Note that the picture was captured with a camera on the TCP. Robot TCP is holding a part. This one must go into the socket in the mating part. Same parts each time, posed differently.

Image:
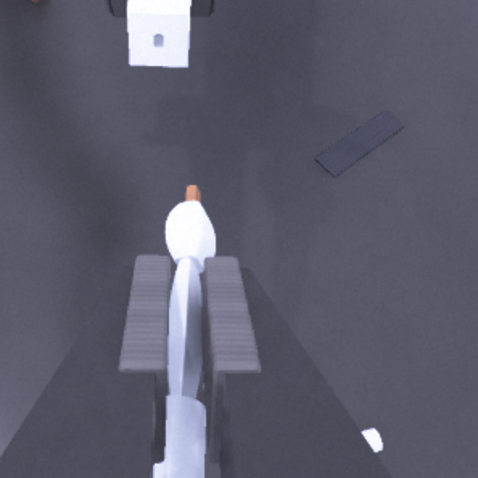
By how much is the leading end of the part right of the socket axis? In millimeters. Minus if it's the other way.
9.3
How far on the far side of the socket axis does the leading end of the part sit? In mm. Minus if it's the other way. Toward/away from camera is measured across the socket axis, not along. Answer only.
0.1
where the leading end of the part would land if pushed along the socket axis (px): [193, 42]

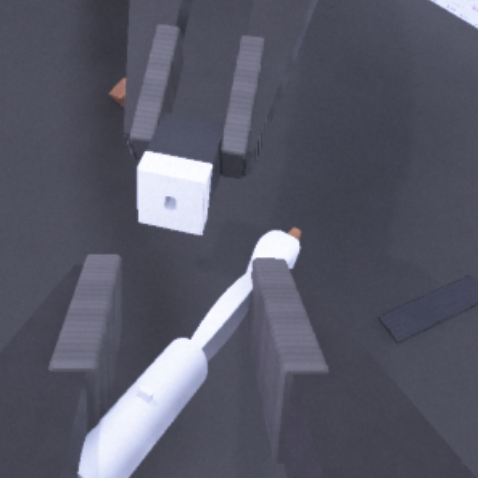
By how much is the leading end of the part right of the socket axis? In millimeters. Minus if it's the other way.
29.2
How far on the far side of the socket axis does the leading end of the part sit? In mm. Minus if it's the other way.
-5.3
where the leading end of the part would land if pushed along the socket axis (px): [297, 221]

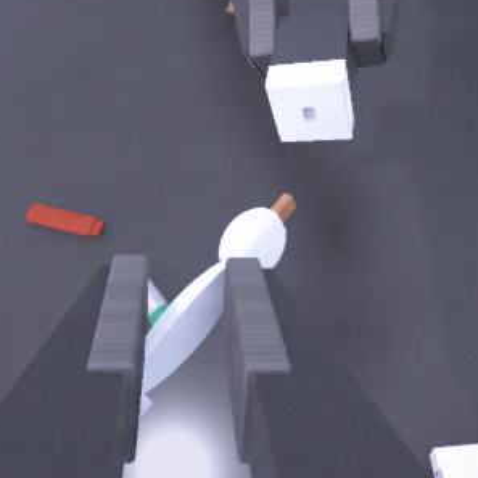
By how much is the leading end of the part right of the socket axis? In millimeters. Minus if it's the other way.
-1.3
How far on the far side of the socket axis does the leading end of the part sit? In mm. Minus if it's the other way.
2.9
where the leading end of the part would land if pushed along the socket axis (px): [302, 122]

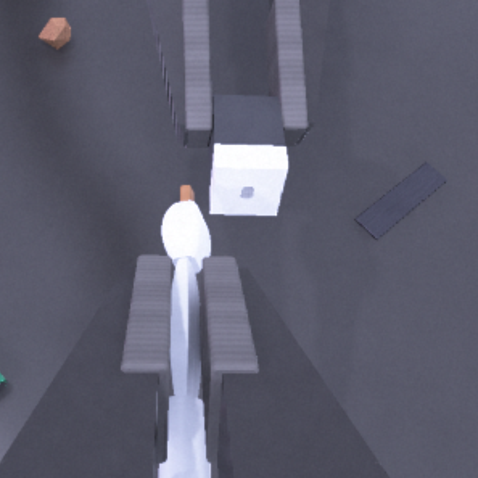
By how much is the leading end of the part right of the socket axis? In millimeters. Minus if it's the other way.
-13.3
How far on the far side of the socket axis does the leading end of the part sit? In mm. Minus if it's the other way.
-8.1
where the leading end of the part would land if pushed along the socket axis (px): [187, 171]
